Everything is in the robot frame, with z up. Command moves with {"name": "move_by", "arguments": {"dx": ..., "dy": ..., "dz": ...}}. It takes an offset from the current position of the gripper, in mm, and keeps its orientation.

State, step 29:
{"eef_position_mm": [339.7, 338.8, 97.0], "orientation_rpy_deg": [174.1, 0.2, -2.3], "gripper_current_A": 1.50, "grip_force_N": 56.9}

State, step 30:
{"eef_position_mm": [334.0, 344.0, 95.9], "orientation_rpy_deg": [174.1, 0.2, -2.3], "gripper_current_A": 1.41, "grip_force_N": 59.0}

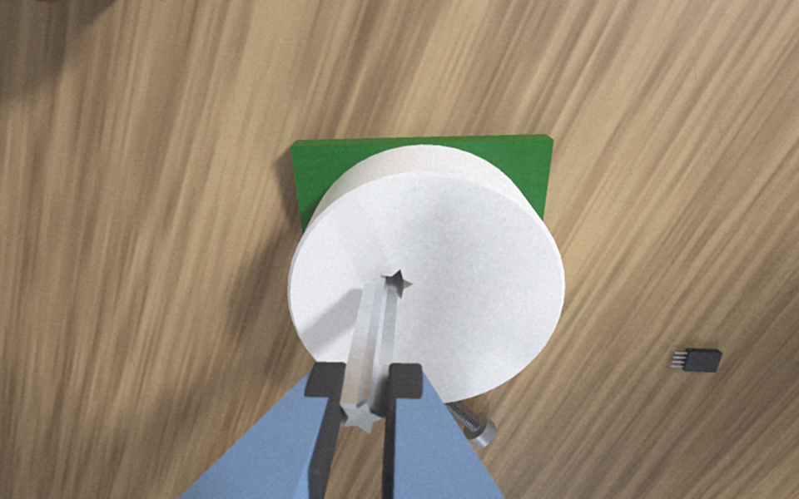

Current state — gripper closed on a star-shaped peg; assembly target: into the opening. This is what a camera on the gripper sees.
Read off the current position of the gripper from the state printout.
[334.0, 344.0, 95.9]
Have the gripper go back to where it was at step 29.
{"name": "move_by", "arguments": {"dx": 5.7, "dy": -5.2, "dz": 1.1}}
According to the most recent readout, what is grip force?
59.0 N
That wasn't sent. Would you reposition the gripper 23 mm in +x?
{"name": "move_by", "arguments": {"dx": 23.0, "dy": 0.0, "dz": 0.0}}
